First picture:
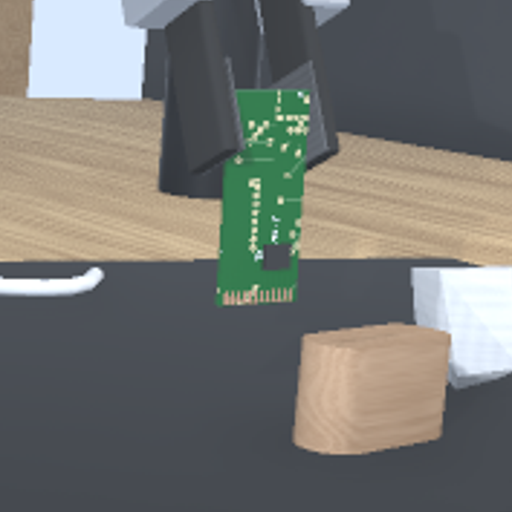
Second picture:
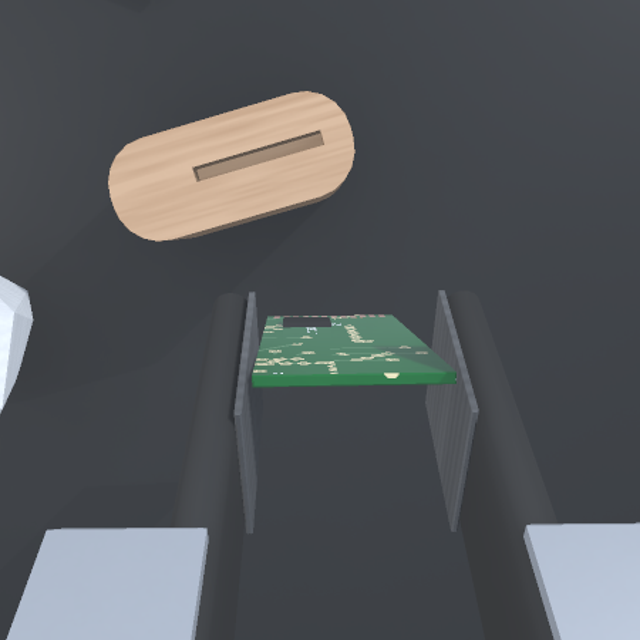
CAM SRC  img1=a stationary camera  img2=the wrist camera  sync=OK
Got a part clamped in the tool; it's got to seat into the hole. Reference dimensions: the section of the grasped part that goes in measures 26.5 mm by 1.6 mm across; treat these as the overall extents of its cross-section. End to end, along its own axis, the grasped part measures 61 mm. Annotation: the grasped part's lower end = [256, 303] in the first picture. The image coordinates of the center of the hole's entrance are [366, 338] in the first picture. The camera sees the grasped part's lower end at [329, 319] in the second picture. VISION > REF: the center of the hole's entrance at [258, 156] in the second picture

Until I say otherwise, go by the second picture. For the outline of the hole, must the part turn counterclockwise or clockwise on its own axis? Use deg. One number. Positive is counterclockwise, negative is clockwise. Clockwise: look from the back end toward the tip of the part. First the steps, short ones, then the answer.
Across its tip, its midline runs from [267, 320] to [391, 318]
Matched to the hole, that would run from [270, 336] to [389, 302]
So it's rolled about 15° clockwise
=> 15
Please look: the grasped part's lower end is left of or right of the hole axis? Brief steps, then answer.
Tip at [329, 319], hole at [258, 156]
Gap along the axis ≈ 3.7 mm
Pushed straight in, it lands at [329, 317]
Its miss has a component of 70.6 px right
Scale that way ≈ 4.68 px/mm
Offset = 70.6 / 4.68 = 15.1 mm
=> right
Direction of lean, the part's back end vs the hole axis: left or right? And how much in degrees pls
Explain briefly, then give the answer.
Tip at [329, 319]
50 mm back along its center line: [348, 363]
If it were straight, that would be at [337, 363]
The difference has a component of 10.3 px right
At about 6.93 px/mm, that's 10.3 / 6.93 = 1.5 mm
Its back end leans asin(1.5 / 50) = 2° that way, so its tip points left
=> right, 2°
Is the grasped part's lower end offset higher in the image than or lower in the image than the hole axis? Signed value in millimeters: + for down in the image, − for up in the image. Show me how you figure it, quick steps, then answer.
Tip at [329, 319], hole at [258, 156]
Gap along the axis ≈ 3.7 mm
Pushed straight in, it lands at [329, 317]
Its miss has a component of 161.0 px down in the image
Scale that way ≈ 4.76 px/mm
Offset = 161.0 / 4.76 = 33.8 mm
=> 33.8
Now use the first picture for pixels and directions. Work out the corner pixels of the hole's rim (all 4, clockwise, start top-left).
[330, 341], [393, 333], [402, 335], [339, 343]
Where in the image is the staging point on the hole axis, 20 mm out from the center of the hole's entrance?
[374, 267]
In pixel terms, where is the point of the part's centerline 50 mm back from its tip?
[267, 130]
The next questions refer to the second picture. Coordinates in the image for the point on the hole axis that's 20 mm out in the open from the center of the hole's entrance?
[249, 145]
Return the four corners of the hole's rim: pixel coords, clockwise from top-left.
[192, 167], [320, 129], [324, 144], [196, 182]
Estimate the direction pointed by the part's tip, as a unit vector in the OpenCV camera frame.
[-0.03, -0.20, 0.98]
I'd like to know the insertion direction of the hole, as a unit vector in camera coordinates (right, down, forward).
[0.00, -0.20, 0.98]
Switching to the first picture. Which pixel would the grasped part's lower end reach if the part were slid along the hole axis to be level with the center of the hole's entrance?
[254, 316]
